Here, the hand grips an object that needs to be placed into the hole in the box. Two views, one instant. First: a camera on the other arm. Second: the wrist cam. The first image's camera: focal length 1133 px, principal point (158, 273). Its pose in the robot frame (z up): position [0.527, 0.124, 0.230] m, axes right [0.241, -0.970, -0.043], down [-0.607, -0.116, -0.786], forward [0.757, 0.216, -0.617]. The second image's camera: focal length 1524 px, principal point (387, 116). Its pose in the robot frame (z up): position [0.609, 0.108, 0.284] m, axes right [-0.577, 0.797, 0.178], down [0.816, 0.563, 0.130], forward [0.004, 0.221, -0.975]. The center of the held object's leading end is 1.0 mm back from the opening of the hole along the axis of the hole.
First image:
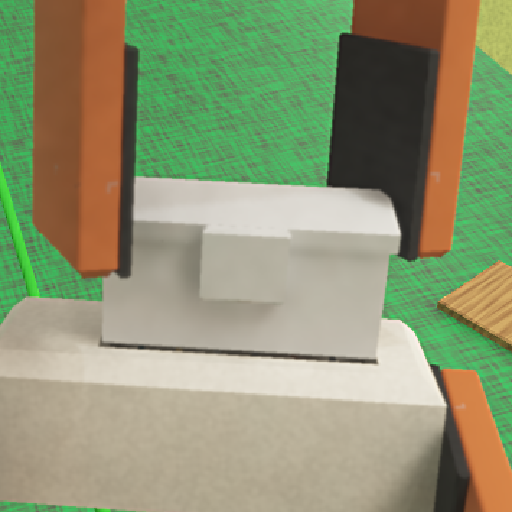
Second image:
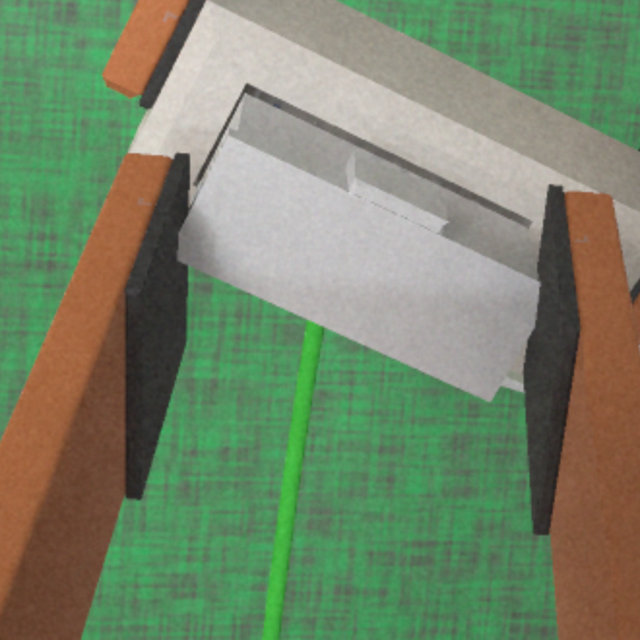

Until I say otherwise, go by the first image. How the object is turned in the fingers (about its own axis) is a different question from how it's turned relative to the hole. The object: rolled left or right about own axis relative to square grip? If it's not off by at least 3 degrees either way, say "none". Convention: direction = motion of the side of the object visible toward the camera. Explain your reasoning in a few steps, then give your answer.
Across its leading end, its midline runs from (108, 319) to (370, 335)
Square in the fingers, that would run from (113, 344) to (356, 310)
So it's rolled about 23° left
So: left
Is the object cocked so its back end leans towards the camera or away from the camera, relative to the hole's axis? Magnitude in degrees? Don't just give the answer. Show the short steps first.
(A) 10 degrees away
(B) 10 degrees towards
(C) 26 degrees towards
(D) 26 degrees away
If it were straight, the object would be seen about 71° from end-on
It's seen about 61° from end-on
Its back end leans 71 - 61 = 10° towards the camera, so its leading end points away from the camera
So: B
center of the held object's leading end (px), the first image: (238, 327)
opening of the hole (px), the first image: (237, 337)
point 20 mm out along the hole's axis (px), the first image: (249, 152)
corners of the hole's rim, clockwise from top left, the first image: (110, 311), (367, 328), (379, 365), (97, 347)
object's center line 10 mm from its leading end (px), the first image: (244, 242)
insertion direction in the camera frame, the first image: [-0.04, 0.96, 0.28]
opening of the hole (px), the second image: (362, 203)
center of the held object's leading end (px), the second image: (360, 211)
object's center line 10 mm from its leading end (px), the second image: (362, 253)
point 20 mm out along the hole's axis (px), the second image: (347, 326)
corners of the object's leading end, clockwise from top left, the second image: (245, 92), (525, 225), (469, 324), (192, 196)
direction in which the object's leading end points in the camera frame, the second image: [-0.04, -0.29, 0.96]
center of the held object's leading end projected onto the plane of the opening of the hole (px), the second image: (360, 205)
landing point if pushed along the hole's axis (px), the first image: (238, 336)
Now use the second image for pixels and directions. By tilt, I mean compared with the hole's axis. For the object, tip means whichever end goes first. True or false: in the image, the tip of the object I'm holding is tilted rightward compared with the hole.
False
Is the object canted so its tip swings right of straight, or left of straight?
Left
